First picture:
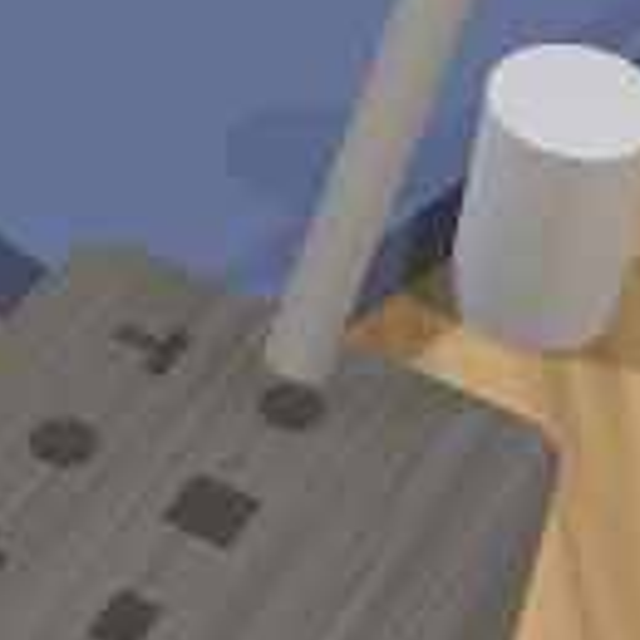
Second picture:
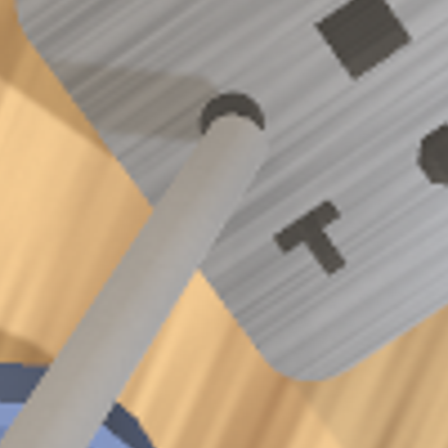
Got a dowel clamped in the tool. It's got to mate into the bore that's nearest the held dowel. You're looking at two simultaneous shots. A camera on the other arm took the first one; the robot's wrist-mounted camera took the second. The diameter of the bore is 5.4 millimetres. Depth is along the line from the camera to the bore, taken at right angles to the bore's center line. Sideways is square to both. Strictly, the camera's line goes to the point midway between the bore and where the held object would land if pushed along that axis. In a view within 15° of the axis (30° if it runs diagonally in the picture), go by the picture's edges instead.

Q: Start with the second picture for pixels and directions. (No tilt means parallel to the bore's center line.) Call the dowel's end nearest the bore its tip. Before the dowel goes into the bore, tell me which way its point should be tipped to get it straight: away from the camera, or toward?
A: Away

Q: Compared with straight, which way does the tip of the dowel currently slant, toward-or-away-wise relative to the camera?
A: Toward the camera

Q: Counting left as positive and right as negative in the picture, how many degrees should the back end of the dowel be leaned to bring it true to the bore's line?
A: -31°

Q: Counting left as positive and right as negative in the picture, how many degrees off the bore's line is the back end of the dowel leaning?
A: 31°
